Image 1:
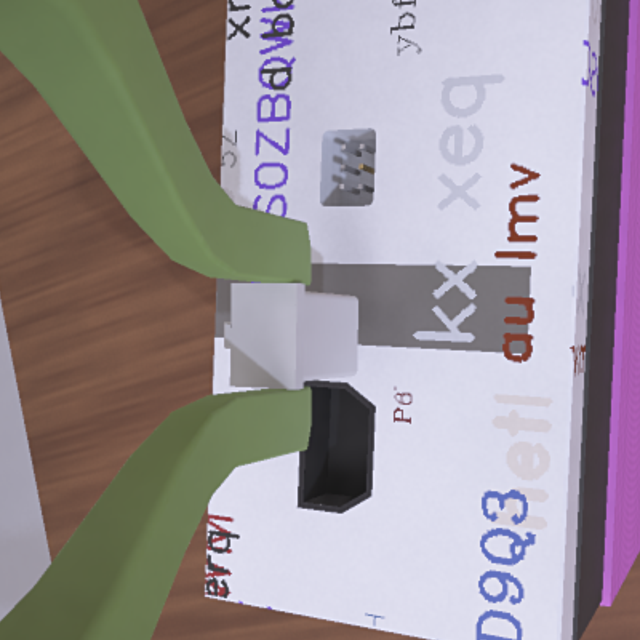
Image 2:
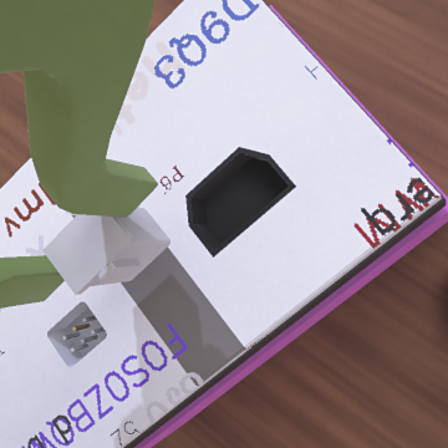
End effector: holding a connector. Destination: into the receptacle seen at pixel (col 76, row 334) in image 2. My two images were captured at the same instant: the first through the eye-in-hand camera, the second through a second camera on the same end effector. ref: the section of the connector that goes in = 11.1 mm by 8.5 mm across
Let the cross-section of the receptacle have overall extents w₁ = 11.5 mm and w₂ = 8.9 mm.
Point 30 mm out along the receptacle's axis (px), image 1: (241, 123)
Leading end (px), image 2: (136, 244)
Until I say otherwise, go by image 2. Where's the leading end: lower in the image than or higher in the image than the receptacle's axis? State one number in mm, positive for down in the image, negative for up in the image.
-14.8
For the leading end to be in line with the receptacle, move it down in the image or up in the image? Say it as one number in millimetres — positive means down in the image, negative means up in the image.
14.8
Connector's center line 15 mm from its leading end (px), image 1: (277, 335)
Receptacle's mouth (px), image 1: (347, 167)
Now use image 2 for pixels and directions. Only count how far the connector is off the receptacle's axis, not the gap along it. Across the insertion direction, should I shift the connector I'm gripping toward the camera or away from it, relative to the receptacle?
I should shift it away from the camera.
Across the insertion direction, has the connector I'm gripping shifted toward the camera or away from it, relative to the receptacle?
It has shifted toward the camera.
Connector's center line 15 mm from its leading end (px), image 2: (96, 245)
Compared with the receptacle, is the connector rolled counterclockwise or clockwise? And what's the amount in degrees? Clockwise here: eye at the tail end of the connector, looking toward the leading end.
Counterclockwise, 1.5°
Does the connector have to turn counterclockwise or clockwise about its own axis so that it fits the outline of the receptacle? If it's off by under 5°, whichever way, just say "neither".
neither
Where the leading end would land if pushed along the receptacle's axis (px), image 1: (358, 335)
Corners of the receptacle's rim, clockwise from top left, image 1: (322, 130), (376, 127), (373, 205), (319, 206)
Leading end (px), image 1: (330, 335)
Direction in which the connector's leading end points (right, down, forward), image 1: [0.40, 0.00, 0.92]
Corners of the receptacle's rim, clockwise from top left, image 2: (45, 333), (83, 299), (108, 335), (69, 369)
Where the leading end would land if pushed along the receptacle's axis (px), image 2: (156, 244)
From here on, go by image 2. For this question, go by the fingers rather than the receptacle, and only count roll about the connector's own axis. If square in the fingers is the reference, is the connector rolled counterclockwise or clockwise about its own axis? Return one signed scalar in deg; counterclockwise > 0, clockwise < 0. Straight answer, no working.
-1.1
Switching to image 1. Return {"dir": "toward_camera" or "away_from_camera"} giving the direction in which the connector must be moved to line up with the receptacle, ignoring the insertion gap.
{"dir": "away_from_camera"}
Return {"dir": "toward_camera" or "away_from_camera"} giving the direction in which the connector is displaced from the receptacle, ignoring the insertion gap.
{"dir": "toward_camera"}
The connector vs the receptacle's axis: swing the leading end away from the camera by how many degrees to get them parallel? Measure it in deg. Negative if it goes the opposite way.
0.0
